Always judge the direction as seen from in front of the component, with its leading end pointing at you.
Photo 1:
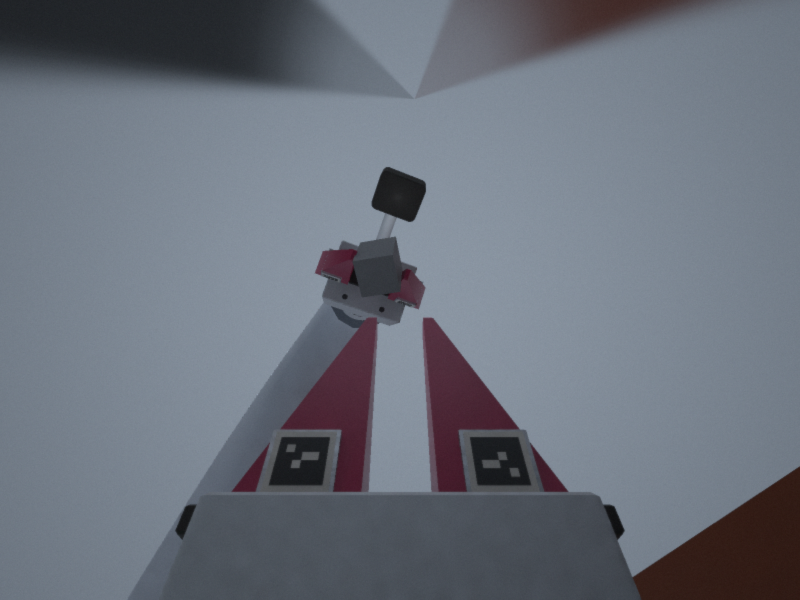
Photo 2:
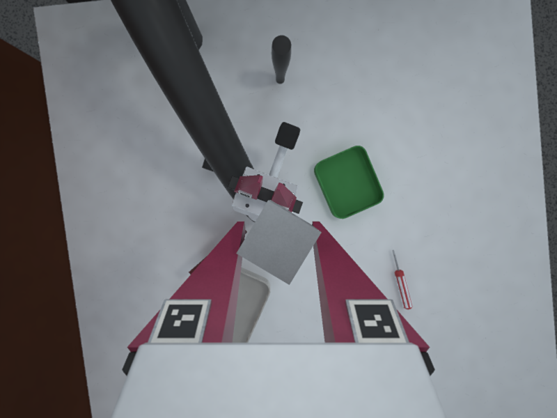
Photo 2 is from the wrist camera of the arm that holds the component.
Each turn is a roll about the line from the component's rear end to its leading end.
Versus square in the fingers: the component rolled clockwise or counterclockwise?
Counterclockwise
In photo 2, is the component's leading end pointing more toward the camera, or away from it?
Away
